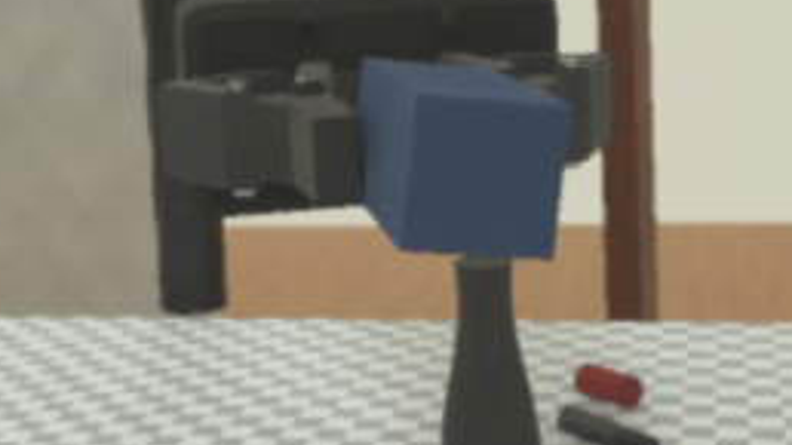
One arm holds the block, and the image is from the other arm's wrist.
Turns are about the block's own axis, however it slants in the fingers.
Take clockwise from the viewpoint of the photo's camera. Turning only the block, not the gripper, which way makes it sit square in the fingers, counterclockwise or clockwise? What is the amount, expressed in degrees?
Counterclockwise, 9°

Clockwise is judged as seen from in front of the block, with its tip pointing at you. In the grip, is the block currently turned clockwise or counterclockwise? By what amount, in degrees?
Clockwise, 9°

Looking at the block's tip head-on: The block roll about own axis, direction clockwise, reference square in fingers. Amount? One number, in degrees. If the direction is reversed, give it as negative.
9

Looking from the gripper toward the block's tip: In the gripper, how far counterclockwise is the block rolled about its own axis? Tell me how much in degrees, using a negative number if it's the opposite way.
9
